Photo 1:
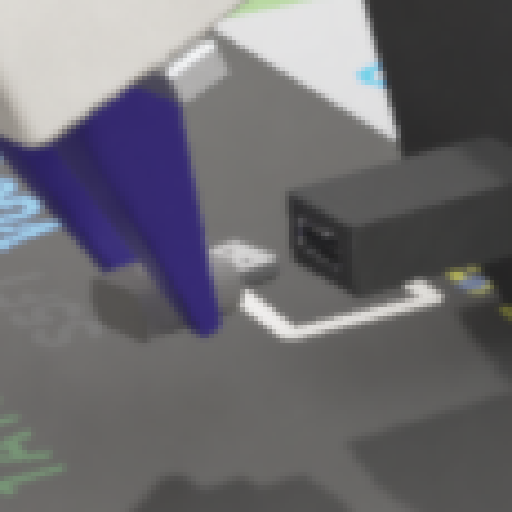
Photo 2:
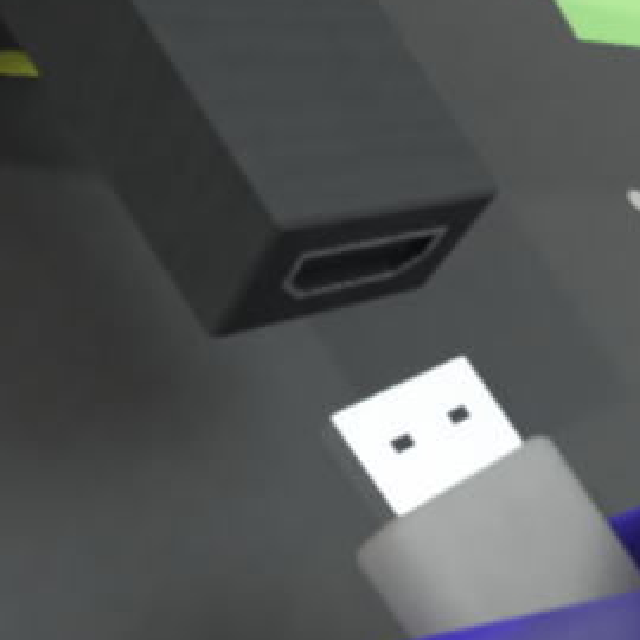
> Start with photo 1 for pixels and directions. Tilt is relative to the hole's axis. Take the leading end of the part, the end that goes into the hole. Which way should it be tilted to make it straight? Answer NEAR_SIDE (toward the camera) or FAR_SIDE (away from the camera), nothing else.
NEAR_SIDE

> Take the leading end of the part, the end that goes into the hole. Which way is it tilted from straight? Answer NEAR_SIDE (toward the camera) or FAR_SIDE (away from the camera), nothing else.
FAR_SIDE

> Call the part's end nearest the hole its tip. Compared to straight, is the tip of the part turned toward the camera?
No

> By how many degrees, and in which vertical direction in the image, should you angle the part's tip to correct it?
3° down

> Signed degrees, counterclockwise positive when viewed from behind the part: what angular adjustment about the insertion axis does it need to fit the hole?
-5

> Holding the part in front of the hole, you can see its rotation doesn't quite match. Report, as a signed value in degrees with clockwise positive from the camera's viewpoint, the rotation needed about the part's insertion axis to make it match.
+5 degrees

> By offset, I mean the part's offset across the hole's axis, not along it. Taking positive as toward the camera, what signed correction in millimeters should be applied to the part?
+4.4 mm
